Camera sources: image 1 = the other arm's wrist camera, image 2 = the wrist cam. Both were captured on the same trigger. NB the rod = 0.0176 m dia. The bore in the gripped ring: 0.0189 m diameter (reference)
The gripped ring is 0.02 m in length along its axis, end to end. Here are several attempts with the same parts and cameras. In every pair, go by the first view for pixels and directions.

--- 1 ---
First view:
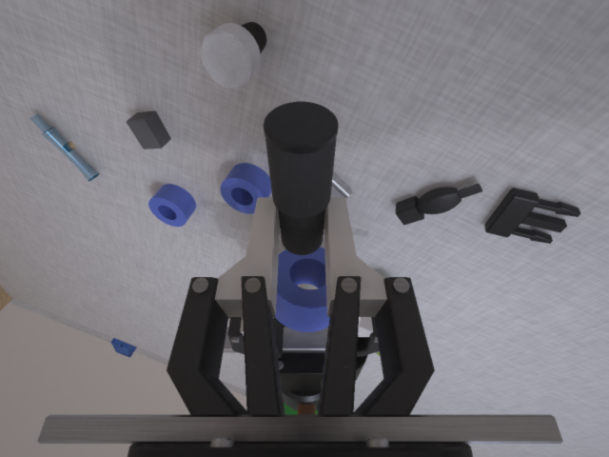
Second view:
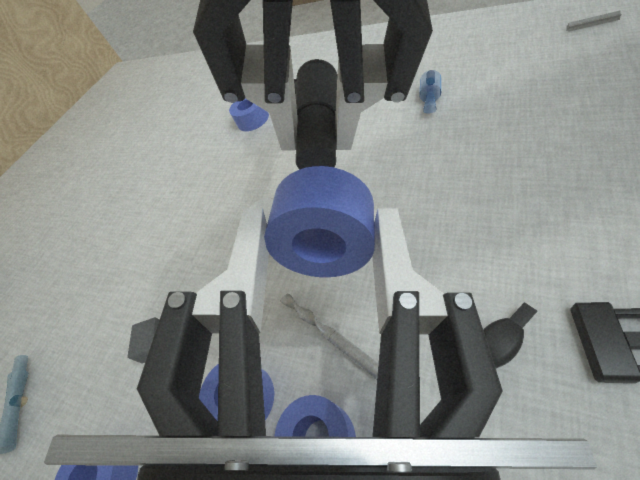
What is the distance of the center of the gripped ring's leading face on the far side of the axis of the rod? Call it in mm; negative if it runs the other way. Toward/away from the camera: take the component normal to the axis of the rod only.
-3
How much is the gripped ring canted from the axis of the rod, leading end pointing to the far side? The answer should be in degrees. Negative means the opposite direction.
11
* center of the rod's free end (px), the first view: (302, 237)
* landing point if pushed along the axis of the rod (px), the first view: (310, 244)

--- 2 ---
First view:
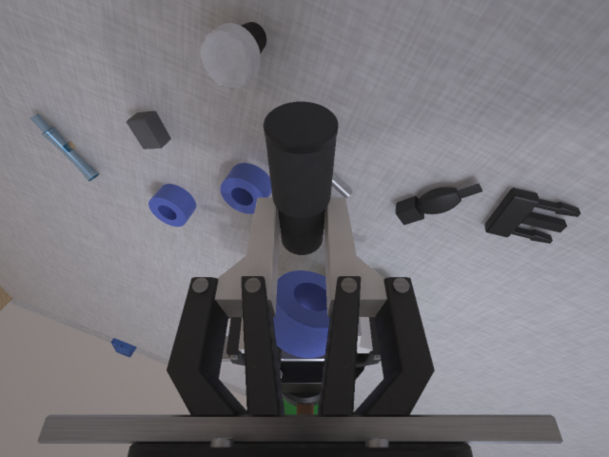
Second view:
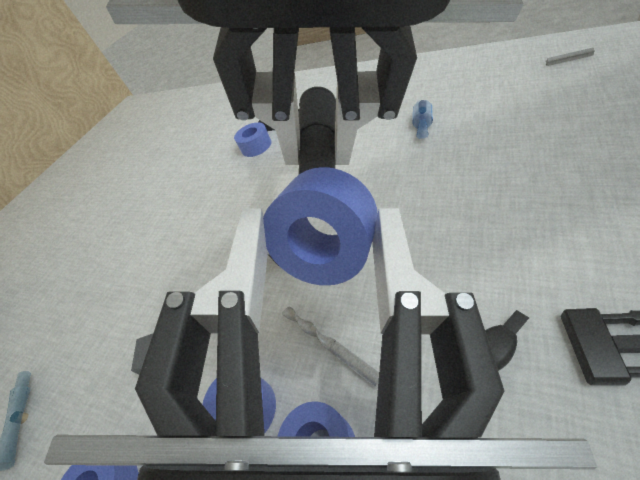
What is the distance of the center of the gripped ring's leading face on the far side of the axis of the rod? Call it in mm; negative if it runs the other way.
-12
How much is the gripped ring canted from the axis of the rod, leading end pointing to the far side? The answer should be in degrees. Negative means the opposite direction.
24
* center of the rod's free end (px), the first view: (302, 237)
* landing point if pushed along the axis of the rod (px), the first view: (314, 261)

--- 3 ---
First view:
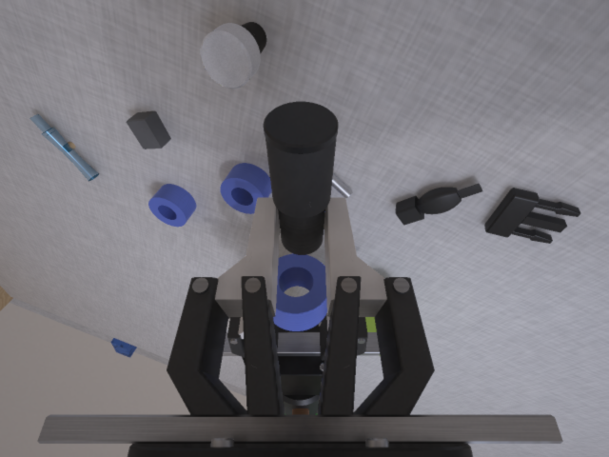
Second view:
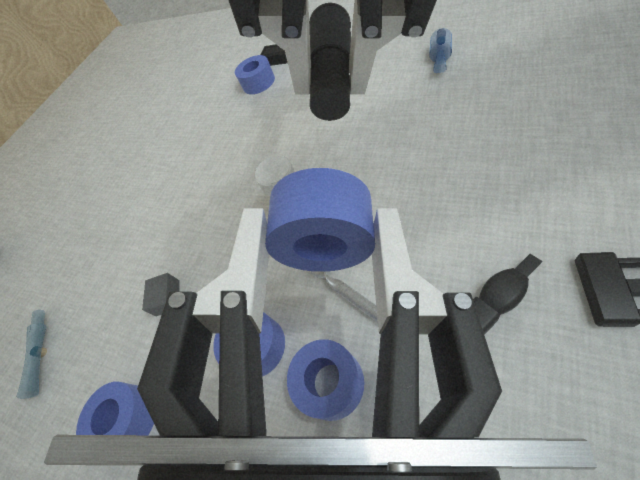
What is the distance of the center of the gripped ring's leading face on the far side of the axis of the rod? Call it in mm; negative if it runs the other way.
3
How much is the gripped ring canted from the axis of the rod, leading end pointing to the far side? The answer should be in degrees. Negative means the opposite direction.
6
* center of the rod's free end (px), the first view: (302, 237)
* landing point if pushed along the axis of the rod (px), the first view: (293, 231)

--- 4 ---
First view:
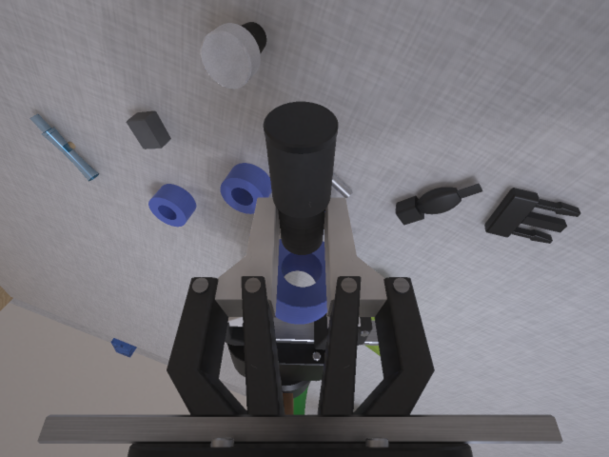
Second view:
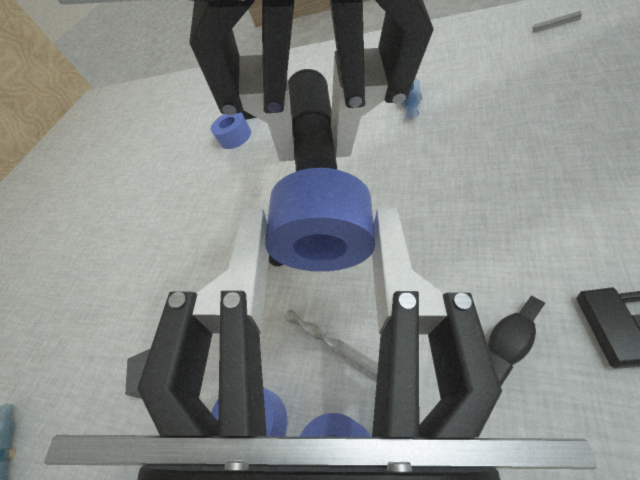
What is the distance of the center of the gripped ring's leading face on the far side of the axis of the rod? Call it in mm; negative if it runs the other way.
-4
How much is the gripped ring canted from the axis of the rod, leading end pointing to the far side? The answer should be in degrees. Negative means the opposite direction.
0
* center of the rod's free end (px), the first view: (302, 237)
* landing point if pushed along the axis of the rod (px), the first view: (301, 245)

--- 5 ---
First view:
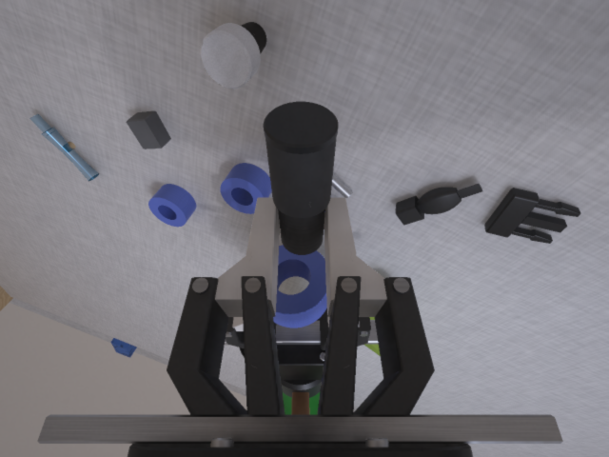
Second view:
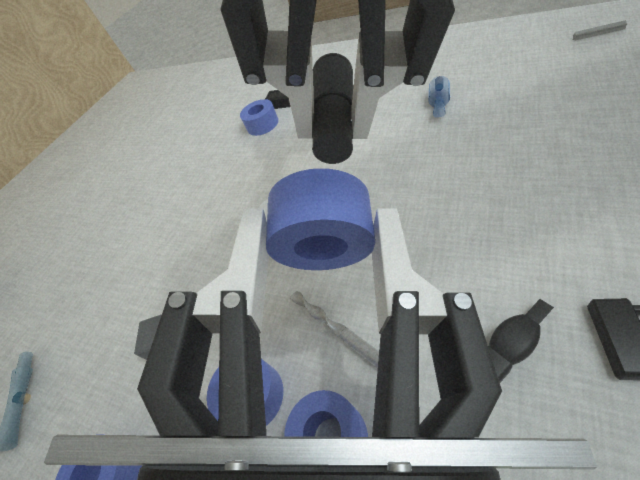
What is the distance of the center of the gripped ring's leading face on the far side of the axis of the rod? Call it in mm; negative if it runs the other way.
-2
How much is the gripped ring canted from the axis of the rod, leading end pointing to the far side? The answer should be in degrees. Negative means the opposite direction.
-2
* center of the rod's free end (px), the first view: (302, 237)
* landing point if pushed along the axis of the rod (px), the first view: (289, 242)
